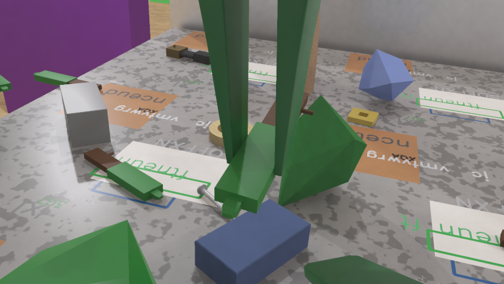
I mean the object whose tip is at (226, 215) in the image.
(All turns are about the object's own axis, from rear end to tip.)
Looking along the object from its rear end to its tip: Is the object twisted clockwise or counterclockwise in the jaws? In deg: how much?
Counterclockwise, 4°
